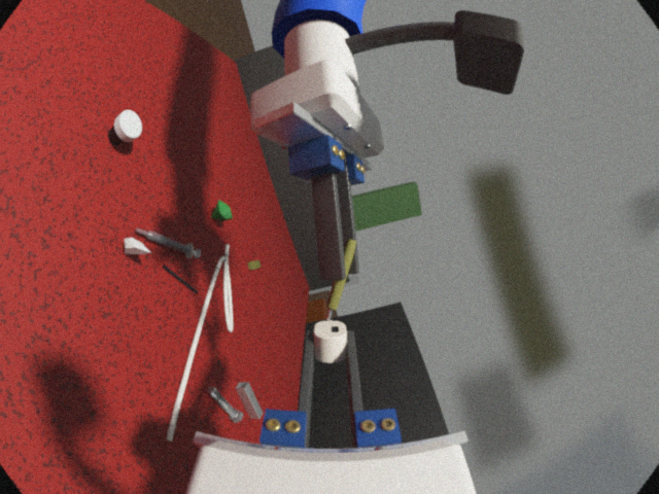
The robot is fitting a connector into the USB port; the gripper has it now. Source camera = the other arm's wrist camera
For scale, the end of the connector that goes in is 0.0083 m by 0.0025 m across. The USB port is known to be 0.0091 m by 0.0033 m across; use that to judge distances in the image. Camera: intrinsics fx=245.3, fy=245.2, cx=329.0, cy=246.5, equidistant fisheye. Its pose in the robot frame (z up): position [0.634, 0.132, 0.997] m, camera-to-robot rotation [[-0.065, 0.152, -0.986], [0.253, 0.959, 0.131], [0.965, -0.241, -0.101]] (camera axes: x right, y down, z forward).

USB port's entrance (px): (334, 329)
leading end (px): (327, 318)
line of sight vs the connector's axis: 80°
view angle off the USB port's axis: 68°
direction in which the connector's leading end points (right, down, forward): [-0.29, 0.95, -0.10]
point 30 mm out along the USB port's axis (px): (334, 280)
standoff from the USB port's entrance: 6.5 mm
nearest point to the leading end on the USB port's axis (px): (334, 319)
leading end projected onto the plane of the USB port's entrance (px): (327, 328)
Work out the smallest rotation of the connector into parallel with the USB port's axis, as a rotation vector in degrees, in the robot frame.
[17, 1, 10]
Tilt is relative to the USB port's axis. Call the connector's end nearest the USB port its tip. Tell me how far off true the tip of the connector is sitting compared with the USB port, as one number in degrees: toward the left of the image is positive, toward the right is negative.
18°
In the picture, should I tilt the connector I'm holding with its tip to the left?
No
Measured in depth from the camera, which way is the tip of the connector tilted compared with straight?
Toward the camera
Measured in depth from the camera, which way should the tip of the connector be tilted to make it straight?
Away from the camera
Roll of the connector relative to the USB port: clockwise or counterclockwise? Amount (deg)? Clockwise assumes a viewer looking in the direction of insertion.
Hard to tell from this view: somewhere between 31° clockwise and 4° counterclockwise. A closer look or another angle would help.
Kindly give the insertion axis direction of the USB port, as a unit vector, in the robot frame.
[0.10, 0.97, -0.23]
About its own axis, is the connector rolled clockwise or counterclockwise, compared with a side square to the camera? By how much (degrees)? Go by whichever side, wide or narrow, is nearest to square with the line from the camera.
Can't tell exactly from this view: probably between 17° clockwise and 18° counterclockwise. A closer look or another angle would help.
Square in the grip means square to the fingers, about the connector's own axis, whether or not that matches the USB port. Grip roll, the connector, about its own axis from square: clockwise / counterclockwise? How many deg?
Hard to tell from this view: somewhere between 5° counterclockwise and 39° counterclockwise. A closer look or another angle would help.
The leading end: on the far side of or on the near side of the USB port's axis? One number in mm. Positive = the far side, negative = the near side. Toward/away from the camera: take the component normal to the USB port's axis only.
1.1
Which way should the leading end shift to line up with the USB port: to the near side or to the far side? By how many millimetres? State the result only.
near side, 1.1 mm
